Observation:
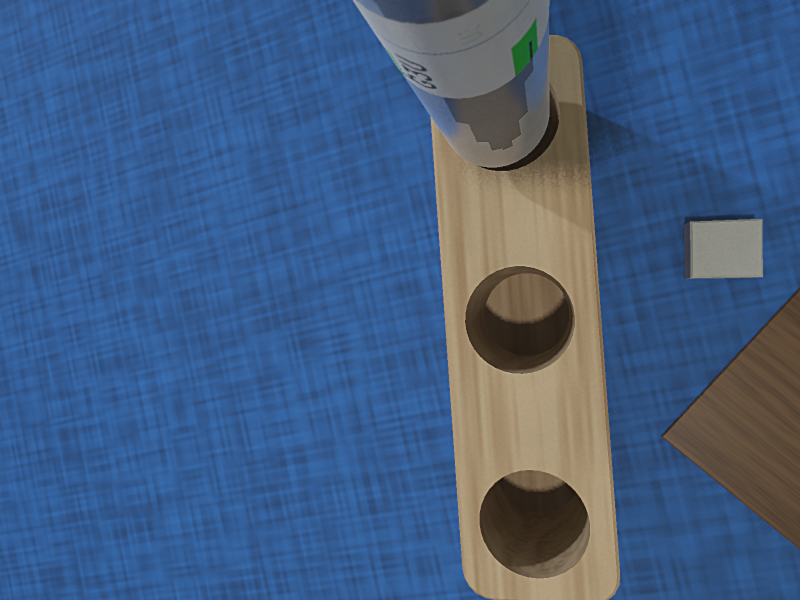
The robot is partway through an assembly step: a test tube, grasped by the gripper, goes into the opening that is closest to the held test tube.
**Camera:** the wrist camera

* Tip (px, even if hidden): (495, 115)
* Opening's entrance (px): (504, 117)
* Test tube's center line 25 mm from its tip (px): (484, 79)
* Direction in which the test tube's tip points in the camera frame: [0.25, -0.01, 0.97]
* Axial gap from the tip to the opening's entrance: 8 mm
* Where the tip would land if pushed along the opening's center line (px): (497, 124)
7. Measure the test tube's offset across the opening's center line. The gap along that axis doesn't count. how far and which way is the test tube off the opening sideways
2 mm left
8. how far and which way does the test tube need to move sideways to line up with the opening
2 mm right
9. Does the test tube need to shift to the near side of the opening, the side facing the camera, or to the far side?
far
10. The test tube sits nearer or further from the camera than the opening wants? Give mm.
Nearer, 1 mm.
